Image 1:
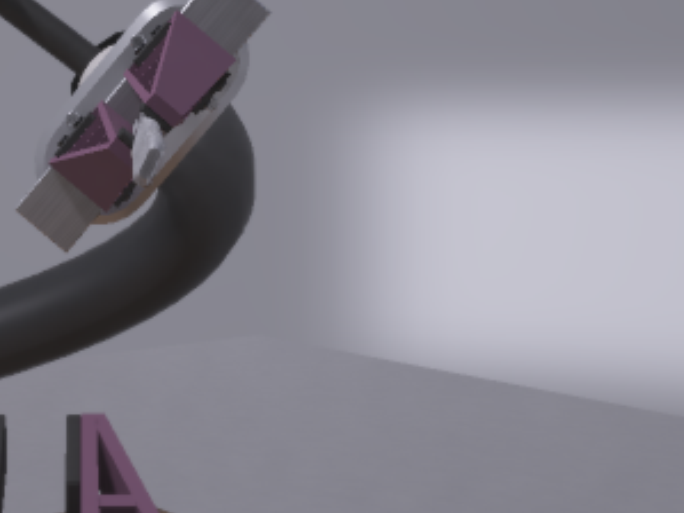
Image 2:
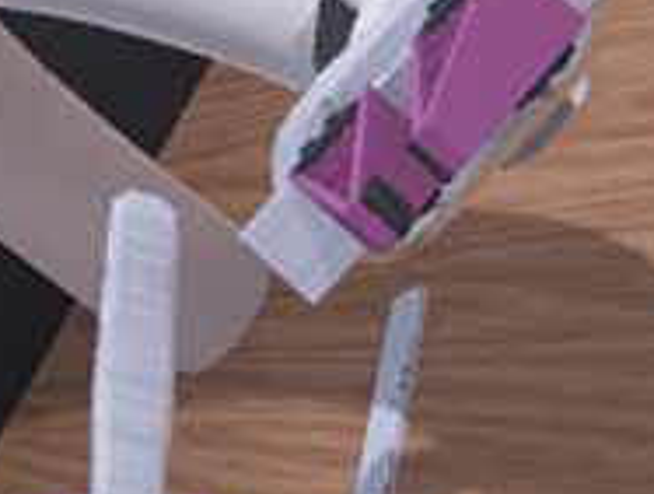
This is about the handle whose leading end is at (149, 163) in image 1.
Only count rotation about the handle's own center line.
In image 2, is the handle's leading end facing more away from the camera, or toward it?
away
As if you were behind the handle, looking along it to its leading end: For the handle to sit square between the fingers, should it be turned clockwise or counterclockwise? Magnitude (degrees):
counterclockwise, 16°
